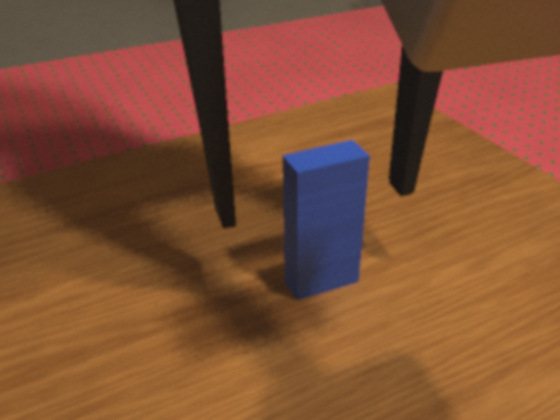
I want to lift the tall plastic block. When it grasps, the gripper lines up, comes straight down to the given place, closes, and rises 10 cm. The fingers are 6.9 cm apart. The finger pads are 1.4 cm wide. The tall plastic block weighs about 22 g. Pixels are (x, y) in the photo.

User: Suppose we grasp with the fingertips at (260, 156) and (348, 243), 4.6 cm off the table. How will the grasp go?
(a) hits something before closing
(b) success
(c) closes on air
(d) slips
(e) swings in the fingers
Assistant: b
